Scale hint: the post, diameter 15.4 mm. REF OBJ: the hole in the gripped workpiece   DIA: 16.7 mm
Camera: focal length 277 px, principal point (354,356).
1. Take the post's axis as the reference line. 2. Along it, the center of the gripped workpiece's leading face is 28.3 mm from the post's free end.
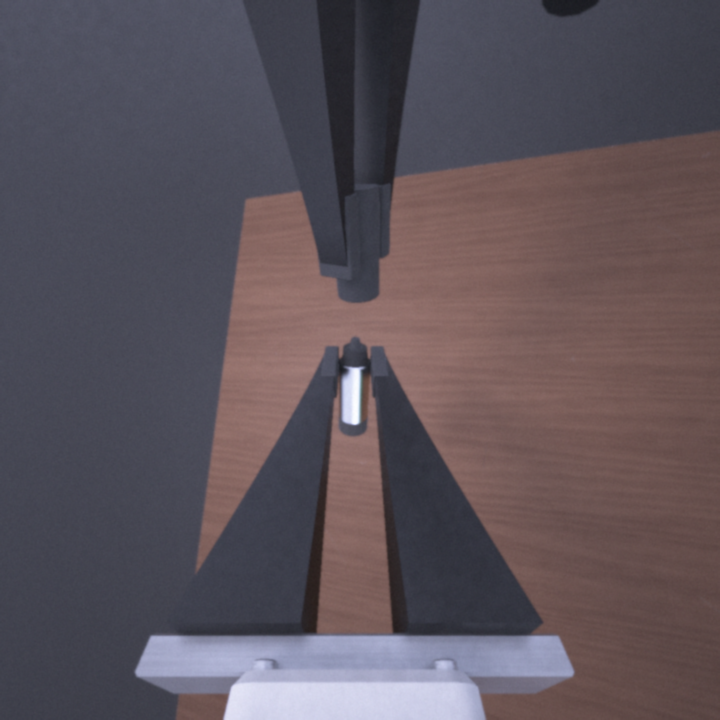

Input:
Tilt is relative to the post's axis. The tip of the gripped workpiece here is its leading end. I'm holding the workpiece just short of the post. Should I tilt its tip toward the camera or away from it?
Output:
Toward the camera.
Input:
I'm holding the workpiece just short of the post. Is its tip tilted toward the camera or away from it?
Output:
Away from the camera.
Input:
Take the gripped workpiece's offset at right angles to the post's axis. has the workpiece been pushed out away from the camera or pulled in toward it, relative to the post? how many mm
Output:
pulled in toward the camera, 12 mm
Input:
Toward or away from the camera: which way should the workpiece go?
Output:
Away from the camera
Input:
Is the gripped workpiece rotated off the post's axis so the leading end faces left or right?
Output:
Right
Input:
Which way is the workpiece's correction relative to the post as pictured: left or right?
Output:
Left
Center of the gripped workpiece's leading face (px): (358,293)
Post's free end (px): (355,338)
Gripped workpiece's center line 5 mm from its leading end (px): (358,283)
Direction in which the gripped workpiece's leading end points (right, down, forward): [0.06, 0.79, 0.61]
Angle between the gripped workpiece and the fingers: 0°
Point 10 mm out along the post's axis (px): (356,321)
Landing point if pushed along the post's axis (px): (357,347)
